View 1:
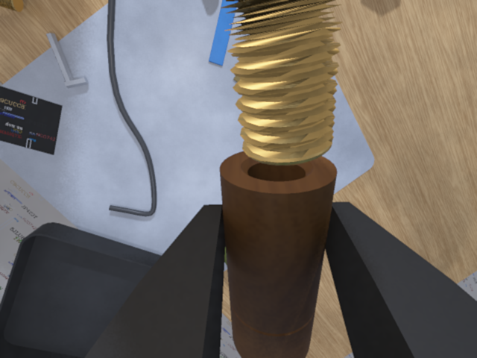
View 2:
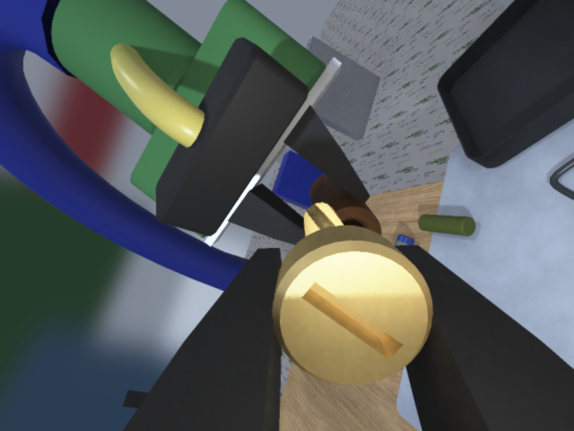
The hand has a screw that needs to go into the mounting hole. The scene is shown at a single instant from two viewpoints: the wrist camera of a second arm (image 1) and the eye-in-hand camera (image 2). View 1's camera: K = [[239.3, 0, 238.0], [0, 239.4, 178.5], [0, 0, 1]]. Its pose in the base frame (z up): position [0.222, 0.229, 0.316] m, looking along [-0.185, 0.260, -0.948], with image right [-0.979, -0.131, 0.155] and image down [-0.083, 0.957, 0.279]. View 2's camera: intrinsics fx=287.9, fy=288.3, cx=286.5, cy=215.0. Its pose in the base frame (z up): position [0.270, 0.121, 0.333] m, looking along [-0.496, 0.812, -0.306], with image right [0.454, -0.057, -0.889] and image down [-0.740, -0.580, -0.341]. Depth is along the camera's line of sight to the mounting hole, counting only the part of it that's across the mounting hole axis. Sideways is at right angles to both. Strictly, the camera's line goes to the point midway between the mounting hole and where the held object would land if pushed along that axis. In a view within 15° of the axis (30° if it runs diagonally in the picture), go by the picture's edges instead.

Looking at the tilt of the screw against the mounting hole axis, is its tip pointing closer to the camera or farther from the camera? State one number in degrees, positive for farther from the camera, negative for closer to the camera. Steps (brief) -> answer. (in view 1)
If it were straight, the screw would be seen about 72° from end-on
It's seen about 63° from end-on
Its tail end leans 72 - 63 = 9° closer to the camera, so its tip points farther from the camera
Answer: 9
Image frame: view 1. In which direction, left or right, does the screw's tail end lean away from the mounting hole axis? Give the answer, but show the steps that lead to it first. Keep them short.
Tip at (286,144)
10 mm back along its center line: (283,86)
If it were straight, that would be at (289,84)
The difference has a component of 5.5 px left
At about 6.44 px/mm, that's 5.5 / 6.44 = 0.9 mm
Its tail end leans asin(0.9 / 10) = 5° that way, so its tip points right
Answer: left
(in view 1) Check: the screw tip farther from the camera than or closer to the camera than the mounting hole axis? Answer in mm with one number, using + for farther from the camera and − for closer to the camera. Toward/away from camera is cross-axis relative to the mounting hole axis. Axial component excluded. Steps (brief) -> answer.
View 1: tip at (286,144), mounting hole at (276,165)
View 2: tip at (320,218), mounting hole at (350,235)
Let g be the gap along the axis, d the offset away from view 1's camera, and s the offset to the right in view 1
s ≈ 2.0 mm
In view 1 it looks 3.8 mm out along the axis: 0.92 g + 0.39 d - 0.01 s = 3.8
In view 2 it looks -13.5 mm out along the axis: 0.47 g + 0.84 d + 0.27 s = -13.5
Solving: g = 14.7 mm, d = -25.0 mm
Answer: -25.0
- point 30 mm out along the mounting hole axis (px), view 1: (280,52)
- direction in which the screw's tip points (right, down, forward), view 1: [0.15, 0.82, 0.55]
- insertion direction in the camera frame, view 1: [0.04, 0.90, 0.44]
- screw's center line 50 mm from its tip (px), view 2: (331,252)
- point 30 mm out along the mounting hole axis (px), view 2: (364,263)
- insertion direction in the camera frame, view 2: [0.00, -0.37, 0.93]
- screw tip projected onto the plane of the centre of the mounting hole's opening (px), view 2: (317,208)
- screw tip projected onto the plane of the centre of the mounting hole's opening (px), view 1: (282,213)
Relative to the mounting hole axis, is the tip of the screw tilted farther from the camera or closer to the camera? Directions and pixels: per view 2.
farther
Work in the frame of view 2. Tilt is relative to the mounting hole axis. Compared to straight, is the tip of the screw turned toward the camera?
No
